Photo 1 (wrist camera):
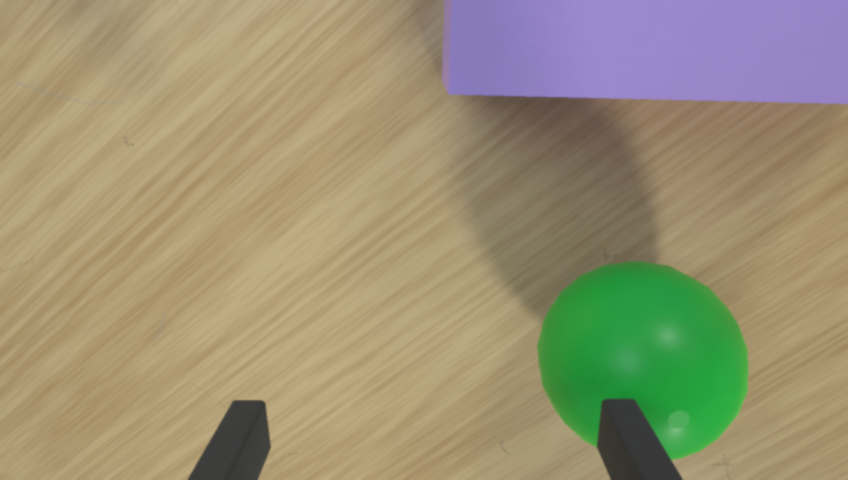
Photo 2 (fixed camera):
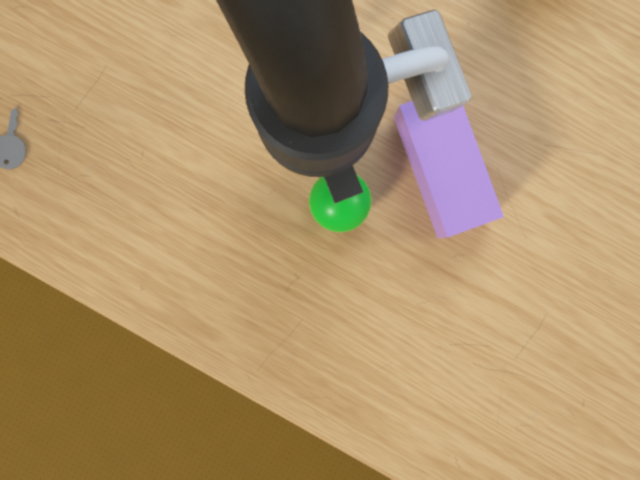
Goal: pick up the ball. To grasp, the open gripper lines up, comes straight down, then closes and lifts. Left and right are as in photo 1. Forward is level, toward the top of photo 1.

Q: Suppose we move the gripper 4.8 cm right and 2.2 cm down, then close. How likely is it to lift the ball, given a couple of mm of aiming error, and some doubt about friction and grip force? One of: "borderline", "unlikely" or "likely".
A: likely
